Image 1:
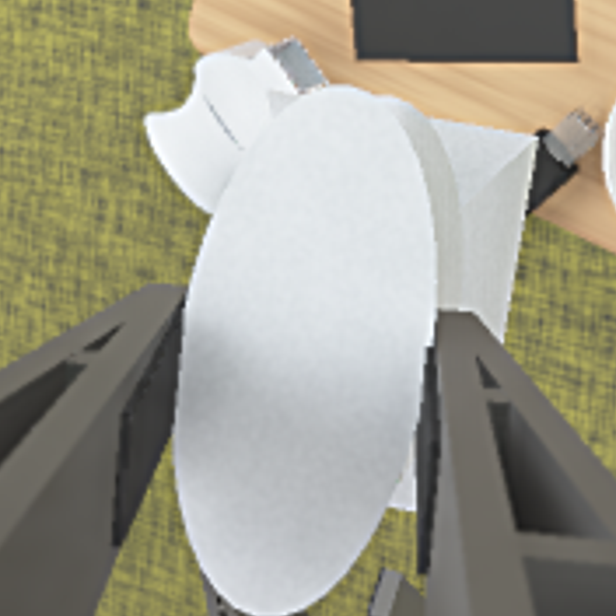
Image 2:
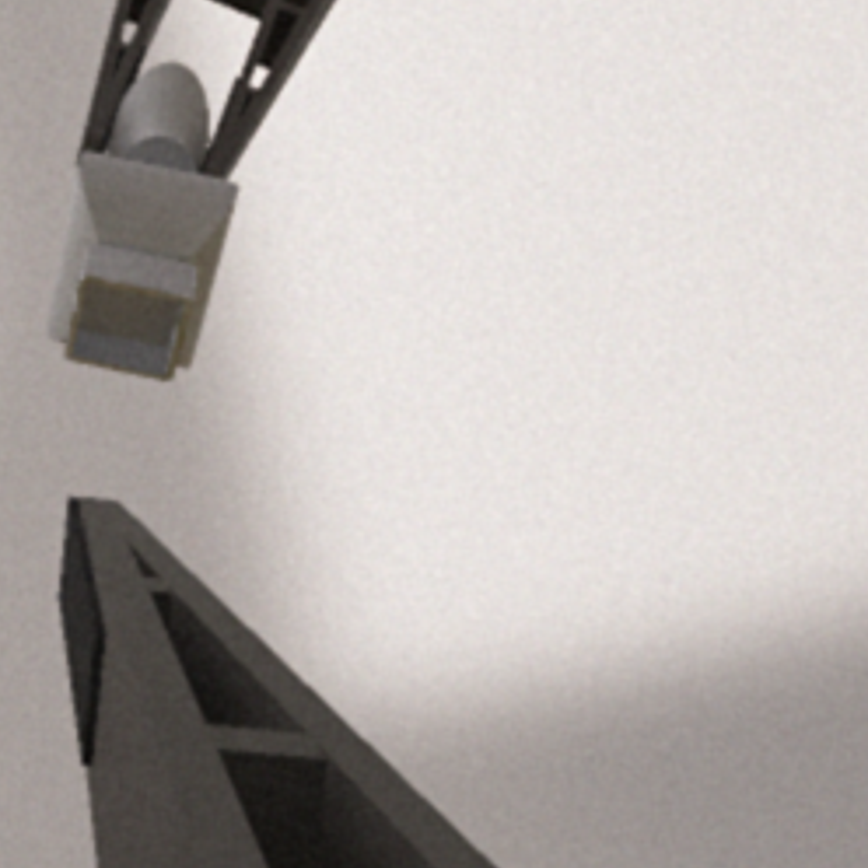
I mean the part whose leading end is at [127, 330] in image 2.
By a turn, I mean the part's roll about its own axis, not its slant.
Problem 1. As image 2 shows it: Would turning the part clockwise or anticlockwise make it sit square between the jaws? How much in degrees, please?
Clockwise, 5 deg
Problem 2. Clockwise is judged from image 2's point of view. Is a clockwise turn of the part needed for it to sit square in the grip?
Yes
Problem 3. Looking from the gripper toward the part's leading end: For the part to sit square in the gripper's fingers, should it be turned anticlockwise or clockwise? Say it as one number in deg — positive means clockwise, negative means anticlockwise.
-5
